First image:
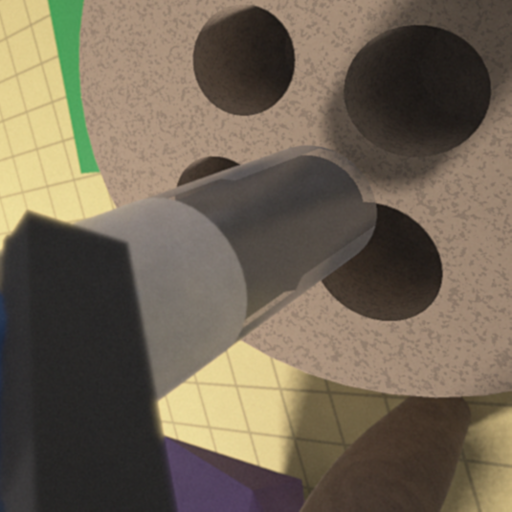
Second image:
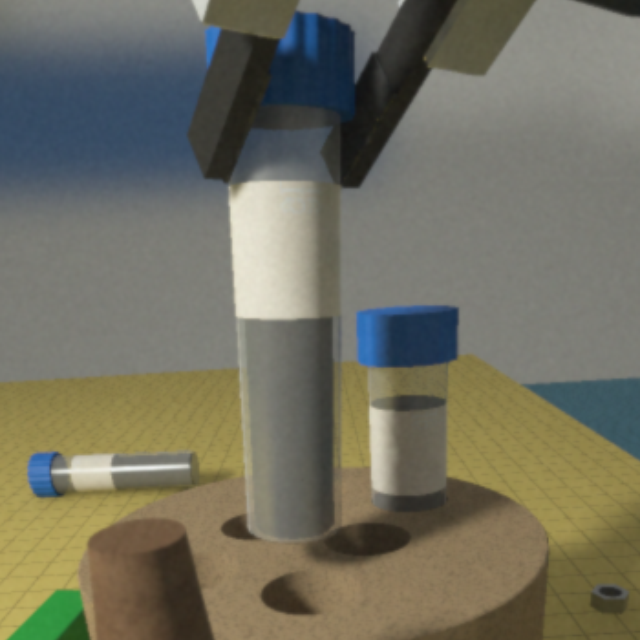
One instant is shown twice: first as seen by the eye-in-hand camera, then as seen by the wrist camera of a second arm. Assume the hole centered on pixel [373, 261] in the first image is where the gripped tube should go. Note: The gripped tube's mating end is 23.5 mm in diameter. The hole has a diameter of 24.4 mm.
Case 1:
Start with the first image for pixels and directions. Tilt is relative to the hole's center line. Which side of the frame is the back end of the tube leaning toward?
Right
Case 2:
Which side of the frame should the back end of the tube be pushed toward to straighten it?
Left
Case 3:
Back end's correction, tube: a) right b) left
b
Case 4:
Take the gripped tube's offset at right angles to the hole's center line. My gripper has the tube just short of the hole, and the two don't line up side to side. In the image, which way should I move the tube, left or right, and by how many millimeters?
Right, 8.9 mm
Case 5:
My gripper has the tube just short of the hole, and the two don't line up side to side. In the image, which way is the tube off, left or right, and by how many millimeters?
Left, 8.9 mm
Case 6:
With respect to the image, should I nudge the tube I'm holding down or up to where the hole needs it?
down
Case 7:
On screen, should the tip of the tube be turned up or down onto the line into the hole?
up
